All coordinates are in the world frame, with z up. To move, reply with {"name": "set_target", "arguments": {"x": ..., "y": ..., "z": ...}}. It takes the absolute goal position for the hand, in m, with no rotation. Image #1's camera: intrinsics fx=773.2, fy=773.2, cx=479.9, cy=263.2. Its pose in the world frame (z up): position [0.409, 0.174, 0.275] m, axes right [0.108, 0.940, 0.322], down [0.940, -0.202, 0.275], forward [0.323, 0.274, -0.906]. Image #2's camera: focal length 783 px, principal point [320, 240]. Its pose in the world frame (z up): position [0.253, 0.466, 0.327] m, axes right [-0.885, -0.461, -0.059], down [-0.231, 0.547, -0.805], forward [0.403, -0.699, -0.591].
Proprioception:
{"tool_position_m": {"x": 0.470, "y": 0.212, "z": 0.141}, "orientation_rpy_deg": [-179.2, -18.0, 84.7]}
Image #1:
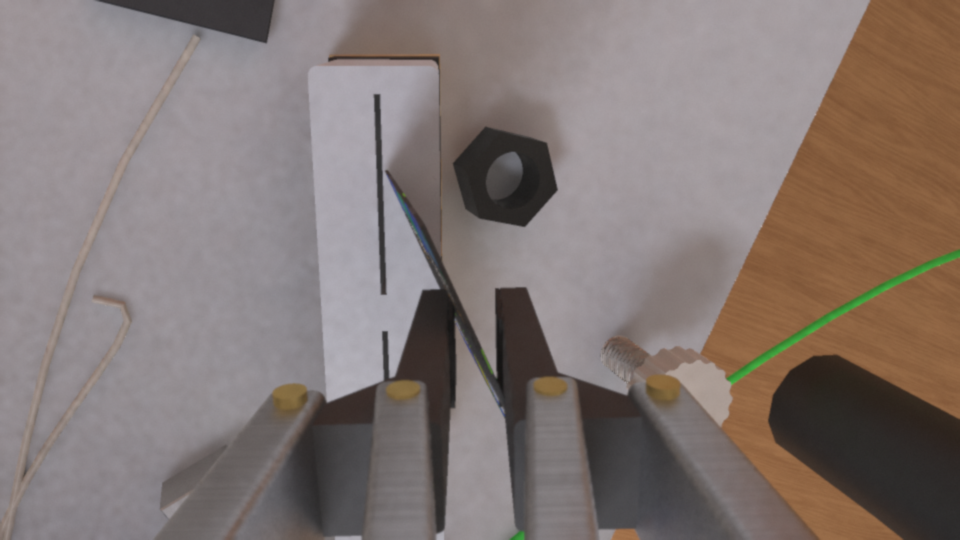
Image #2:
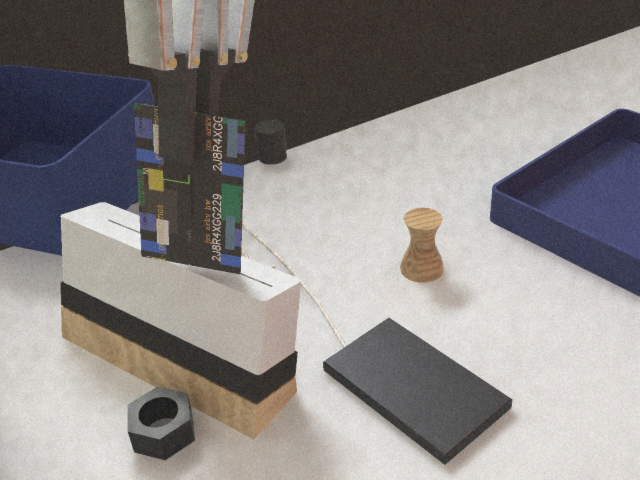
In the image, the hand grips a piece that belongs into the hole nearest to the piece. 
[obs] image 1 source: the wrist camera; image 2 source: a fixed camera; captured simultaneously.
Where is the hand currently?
{"x": 0.470, "y": 0.212, "z": 0.141}
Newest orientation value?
[-179.2, -18.0, 84.7]
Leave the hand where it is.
{"name": "set_target", "arguments": {"x": 0.470, "y": 0.212, "z": 0.141}}
